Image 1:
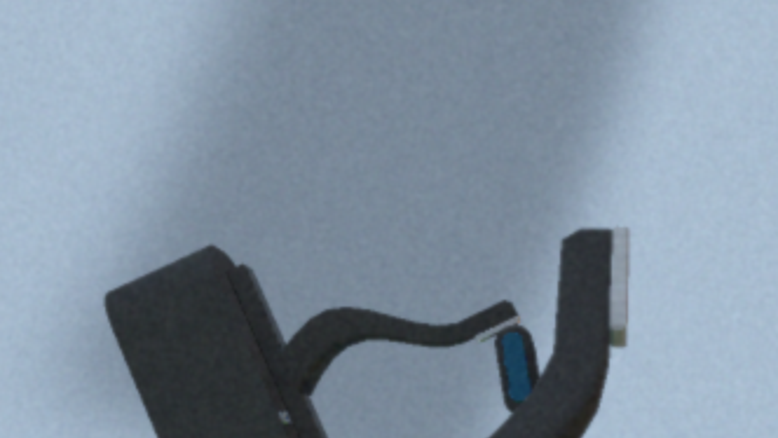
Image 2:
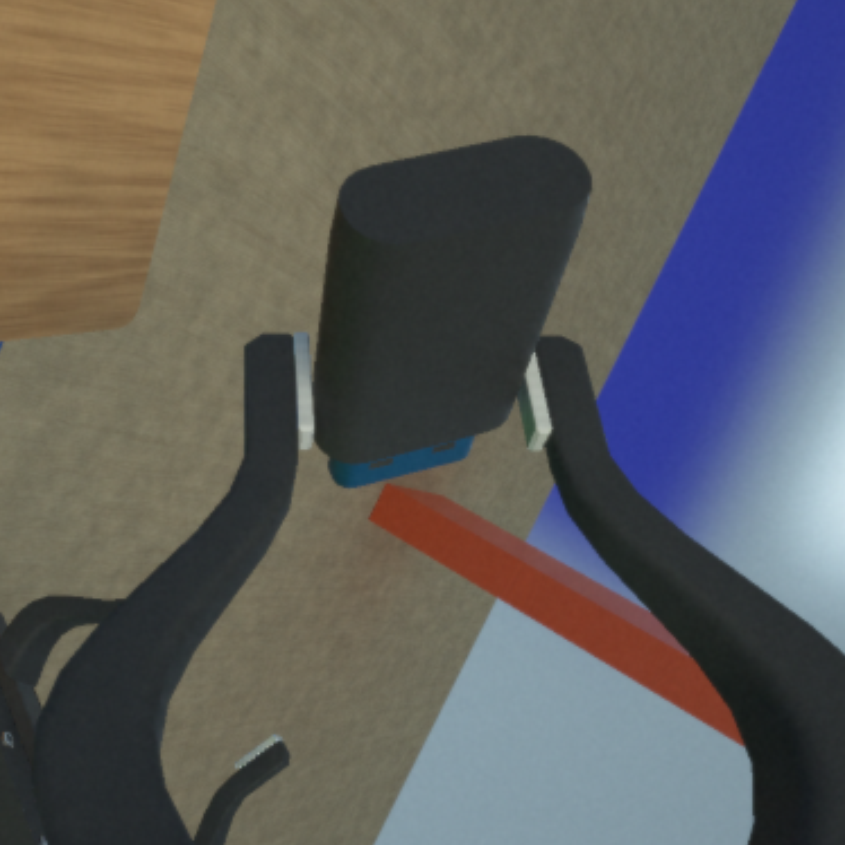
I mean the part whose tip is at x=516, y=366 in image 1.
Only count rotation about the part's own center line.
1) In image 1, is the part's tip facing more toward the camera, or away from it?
Toward
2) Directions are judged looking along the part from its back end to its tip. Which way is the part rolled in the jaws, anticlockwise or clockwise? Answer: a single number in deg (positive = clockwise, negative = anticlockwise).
-17
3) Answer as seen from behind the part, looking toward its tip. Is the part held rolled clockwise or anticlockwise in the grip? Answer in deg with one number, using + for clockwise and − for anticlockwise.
-17
